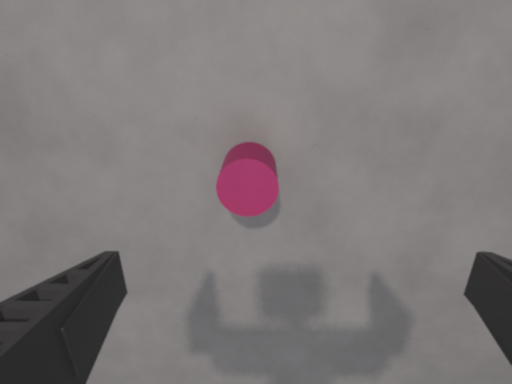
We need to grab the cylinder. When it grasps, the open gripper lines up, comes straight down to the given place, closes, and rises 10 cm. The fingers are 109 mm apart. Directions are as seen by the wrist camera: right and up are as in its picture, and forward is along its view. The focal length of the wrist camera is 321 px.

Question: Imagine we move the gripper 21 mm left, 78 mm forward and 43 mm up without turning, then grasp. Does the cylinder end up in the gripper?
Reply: Yes.

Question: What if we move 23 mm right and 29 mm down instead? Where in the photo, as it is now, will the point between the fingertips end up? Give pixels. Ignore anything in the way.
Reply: [367, 365]
